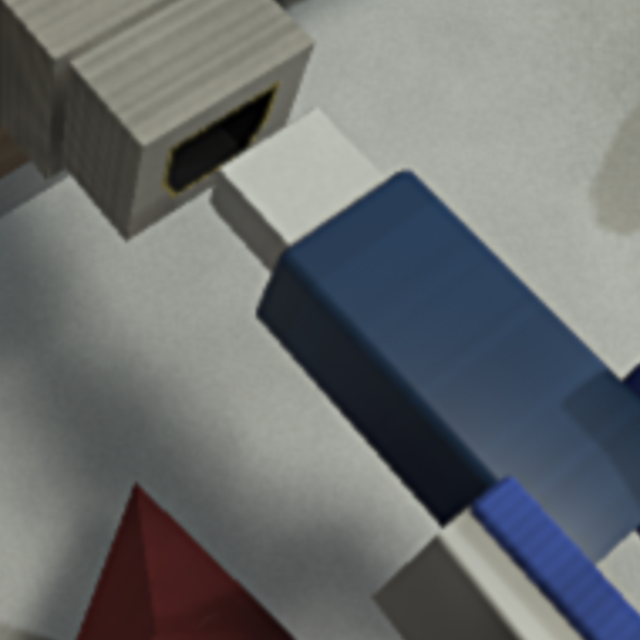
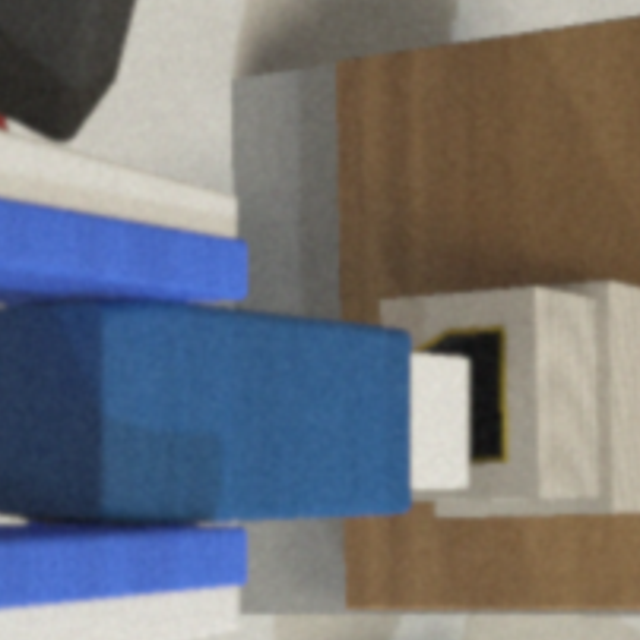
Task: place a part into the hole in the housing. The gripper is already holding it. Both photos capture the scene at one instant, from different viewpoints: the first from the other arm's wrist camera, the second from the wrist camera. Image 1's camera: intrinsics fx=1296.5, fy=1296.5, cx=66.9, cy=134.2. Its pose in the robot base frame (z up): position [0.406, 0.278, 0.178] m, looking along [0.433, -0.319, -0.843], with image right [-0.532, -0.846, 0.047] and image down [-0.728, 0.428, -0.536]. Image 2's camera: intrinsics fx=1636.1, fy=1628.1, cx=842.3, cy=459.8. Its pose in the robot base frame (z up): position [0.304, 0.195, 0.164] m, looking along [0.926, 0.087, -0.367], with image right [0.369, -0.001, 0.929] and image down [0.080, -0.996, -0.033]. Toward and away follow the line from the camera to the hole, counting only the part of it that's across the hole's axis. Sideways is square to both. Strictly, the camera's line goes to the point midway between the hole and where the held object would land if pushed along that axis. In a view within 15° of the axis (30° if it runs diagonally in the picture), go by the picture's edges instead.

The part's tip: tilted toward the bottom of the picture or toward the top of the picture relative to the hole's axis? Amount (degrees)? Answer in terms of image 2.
Up, 0.8°
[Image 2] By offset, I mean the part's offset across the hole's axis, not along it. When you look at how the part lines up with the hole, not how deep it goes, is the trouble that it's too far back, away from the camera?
Yes
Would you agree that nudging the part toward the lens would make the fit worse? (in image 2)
No
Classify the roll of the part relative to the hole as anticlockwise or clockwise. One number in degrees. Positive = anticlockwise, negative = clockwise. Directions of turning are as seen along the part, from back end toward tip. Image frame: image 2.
-1.9
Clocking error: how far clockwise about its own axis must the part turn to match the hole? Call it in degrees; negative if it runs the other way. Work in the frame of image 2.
-1.9
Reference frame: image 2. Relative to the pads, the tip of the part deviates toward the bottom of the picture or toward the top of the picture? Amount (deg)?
0.0°
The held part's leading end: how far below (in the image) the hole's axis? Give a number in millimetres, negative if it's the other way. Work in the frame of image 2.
3.4
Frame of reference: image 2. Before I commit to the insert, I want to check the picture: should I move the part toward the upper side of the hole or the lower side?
Move it toward the upper side in the picture.
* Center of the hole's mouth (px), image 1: (217, 145)
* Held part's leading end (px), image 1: (257, 164)
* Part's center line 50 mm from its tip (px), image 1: (596, 525)
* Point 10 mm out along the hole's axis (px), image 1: (275, 210)
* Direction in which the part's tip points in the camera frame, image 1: [-0.60, -0.69, 0.41]
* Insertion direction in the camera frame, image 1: [-0.59, -0.70, 0.41]
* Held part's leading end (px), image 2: (424, 423)
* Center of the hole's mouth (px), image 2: (458, 396)
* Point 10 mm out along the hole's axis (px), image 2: (404, 391)
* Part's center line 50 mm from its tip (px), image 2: (61, 411)
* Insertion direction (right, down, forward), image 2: [0.37, 0.01, 0.93]
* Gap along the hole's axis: 3.7 mm
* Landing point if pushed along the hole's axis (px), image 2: (444, 424)
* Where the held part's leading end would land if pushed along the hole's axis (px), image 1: (236, 141)
